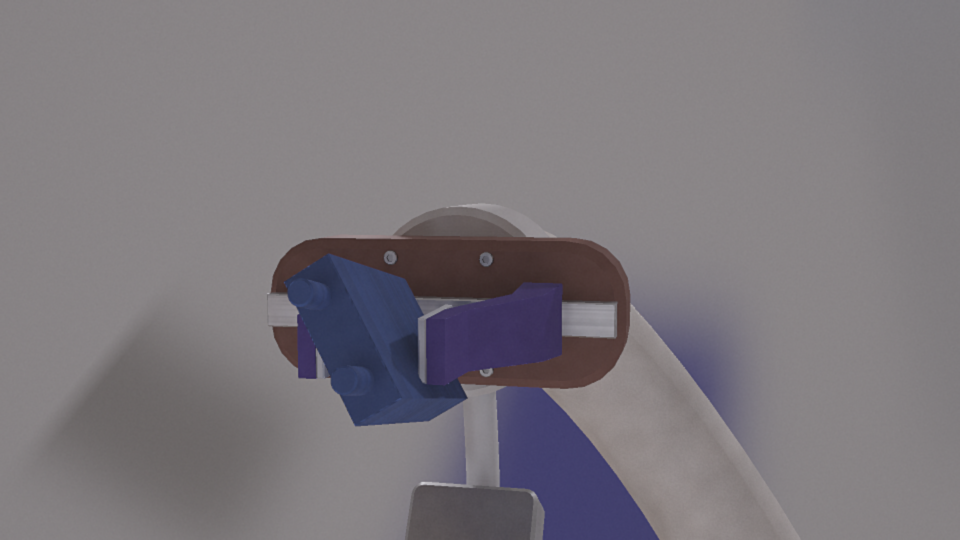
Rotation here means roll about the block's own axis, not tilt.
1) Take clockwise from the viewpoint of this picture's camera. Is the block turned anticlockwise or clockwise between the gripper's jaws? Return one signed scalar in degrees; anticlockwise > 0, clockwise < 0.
32
